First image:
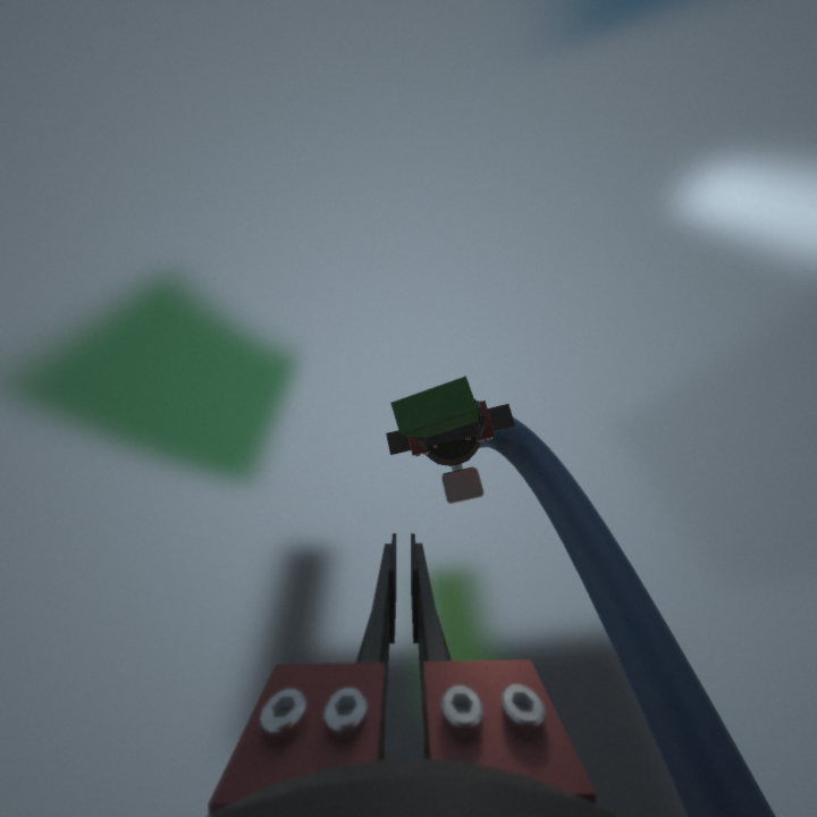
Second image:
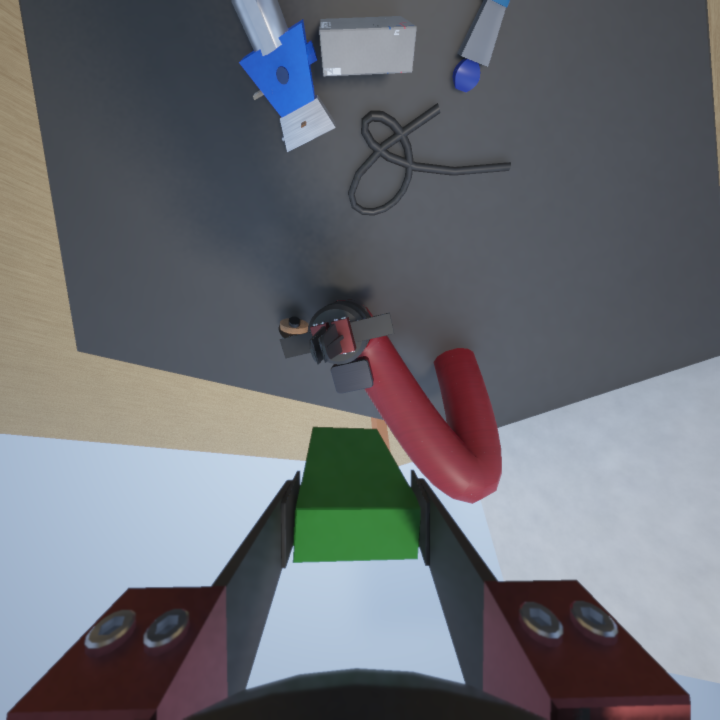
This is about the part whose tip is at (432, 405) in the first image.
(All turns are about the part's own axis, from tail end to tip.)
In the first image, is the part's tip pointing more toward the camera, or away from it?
toward
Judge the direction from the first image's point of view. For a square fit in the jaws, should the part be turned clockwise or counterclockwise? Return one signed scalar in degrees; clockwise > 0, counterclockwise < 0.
+4
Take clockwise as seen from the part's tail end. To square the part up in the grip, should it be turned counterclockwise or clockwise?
counterclockwise
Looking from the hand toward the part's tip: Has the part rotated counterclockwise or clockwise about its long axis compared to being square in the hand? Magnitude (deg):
4 degrees clockwise
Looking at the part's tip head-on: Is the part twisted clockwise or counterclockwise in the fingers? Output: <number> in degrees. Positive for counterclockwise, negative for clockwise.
+4
